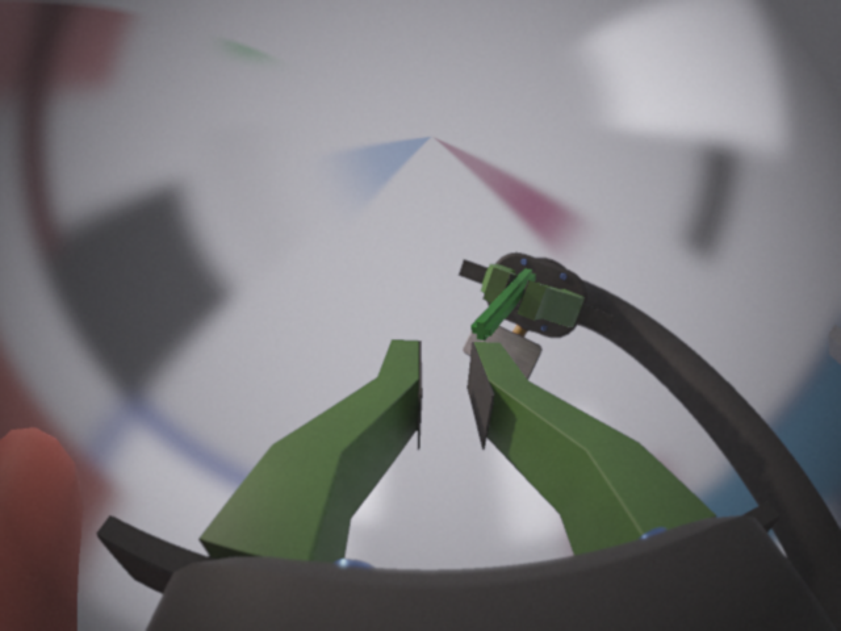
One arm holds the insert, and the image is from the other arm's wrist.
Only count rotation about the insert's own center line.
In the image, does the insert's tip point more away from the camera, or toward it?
toward
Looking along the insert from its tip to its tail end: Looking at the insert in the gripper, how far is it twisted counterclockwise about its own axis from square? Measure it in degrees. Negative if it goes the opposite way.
14
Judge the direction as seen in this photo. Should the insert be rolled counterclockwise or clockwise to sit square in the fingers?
clockwise
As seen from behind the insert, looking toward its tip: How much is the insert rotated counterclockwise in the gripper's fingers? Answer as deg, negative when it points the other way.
-14
